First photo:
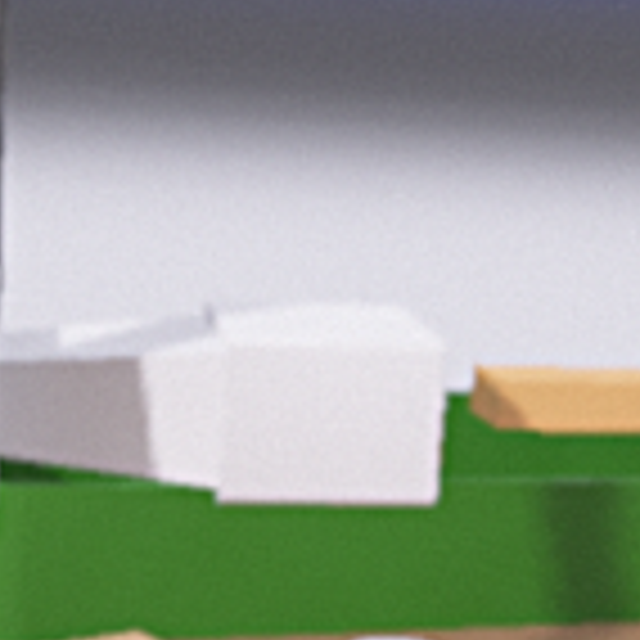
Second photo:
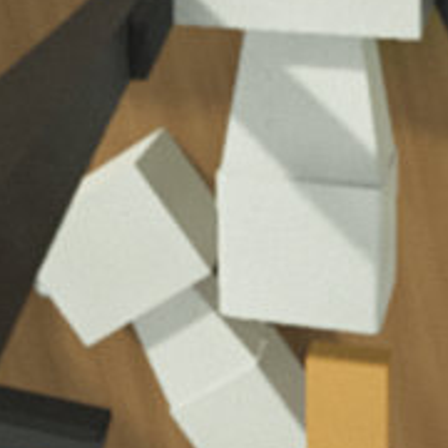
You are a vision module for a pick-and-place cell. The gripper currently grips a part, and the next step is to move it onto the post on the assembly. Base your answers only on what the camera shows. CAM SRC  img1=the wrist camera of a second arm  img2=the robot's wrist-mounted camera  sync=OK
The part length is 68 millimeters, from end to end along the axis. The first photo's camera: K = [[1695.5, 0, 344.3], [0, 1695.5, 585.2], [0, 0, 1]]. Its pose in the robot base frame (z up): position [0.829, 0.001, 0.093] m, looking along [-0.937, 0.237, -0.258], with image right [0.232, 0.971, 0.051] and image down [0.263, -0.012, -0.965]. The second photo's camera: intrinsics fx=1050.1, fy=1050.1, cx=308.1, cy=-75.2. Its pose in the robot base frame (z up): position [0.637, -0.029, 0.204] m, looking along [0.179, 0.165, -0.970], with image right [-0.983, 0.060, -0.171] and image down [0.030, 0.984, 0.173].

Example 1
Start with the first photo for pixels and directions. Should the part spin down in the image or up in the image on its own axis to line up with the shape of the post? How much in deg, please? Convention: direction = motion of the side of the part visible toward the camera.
up, 3 degrees
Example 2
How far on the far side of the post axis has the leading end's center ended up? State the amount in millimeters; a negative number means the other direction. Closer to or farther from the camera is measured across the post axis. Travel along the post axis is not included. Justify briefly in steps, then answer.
The first photo: leading end at (417, 401), post at (485, 395)
The second photo: leading end at (310, 296), post at (348, 354)
Let g be the gap along the axis, d the offset away from the first photo's camera, and s the offset downward in the first photo
s ≈ 0.8 mm
In the first photo it looks 6.8 mm out along the axis: 0.97 g + 0.26 d = 6.8
In the second photo it looks -5.6 mm across the axis (right is positive): 1.0 d - 0.02 s = -5.6
Solving: g = 8.5 mm, d = -5.6 mm
So: -5.6
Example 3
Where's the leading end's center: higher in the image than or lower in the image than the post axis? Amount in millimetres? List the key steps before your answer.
Leading end at (417, 401), post at (485, 395)
Gap along the axis ≈ 8.6 mm
Pushed straight on, it lands at (499, 403)
Its miss has a component of 8.1 px down in the image
Scale that way ≈ 9.7 px/mm
Offset = 8.1 / 9.7 = 0.8 mm
So: lower, 0.8 mm
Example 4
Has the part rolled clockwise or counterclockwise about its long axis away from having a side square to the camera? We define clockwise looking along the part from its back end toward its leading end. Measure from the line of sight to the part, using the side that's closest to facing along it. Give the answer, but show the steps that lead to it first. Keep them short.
Across its leading end, its midline runs from (411, 478) to (423, 322)
Square to the camera, that would run from (415, 480) to (419, 321)
So it's rolled about 12° clockwise
So: clockwise
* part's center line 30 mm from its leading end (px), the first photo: (118, 394)
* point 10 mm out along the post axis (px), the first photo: (392, 392)
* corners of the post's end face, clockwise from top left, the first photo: (473, 363), (501, 379), (498, 428), (470, 409)
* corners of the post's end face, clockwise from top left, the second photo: (311, 341), (390, 348), (387, 368), (306, 360)
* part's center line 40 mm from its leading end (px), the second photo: (310, 26)
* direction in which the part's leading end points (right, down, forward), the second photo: [0.00, 0.98, 0.18]
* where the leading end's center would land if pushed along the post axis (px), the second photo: (310, 350)
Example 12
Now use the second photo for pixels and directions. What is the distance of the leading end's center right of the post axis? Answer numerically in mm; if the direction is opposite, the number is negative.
-5.6
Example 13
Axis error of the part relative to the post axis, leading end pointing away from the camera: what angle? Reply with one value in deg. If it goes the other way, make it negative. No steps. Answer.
0
